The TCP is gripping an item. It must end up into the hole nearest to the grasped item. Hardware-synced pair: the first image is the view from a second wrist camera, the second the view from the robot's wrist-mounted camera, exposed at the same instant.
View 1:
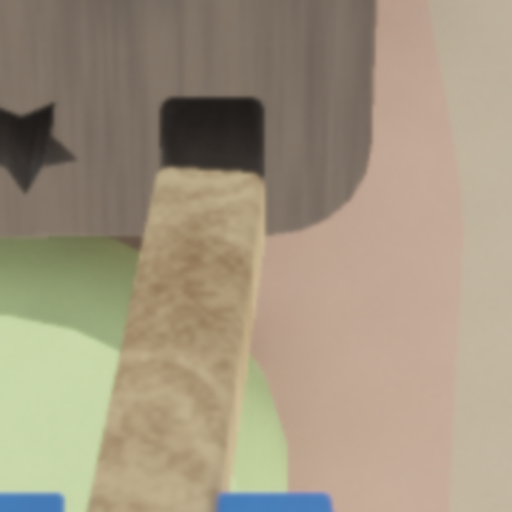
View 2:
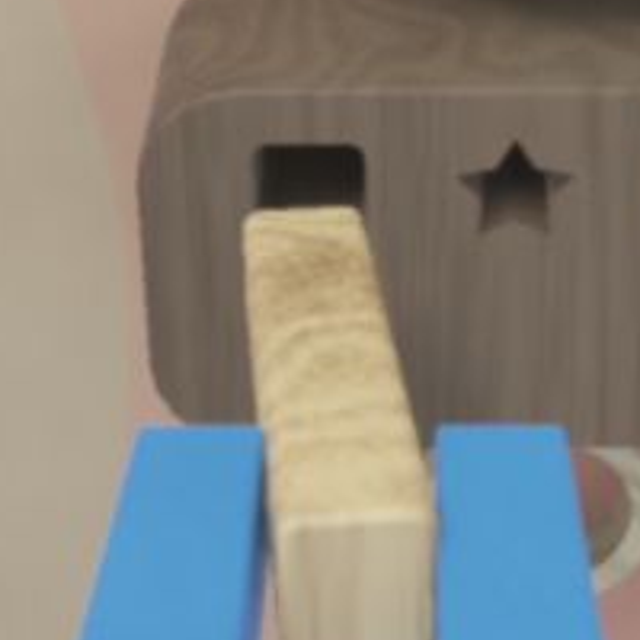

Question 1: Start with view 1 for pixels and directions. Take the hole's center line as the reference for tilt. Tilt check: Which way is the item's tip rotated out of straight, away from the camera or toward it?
The tip is rotated 12.3° toward the camera.

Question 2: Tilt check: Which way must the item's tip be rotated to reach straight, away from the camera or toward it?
The tip must be rotated 12.3° away from the camera.

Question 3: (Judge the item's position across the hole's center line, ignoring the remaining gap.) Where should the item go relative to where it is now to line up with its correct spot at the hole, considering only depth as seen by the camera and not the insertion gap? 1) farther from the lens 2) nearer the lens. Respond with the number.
2

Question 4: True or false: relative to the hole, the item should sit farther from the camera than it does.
False

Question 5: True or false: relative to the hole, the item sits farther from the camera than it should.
True

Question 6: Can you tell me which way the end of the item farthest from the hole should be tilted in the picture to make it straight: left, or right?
Right

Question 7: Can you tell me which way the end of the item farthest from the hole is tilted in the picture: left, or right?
Left
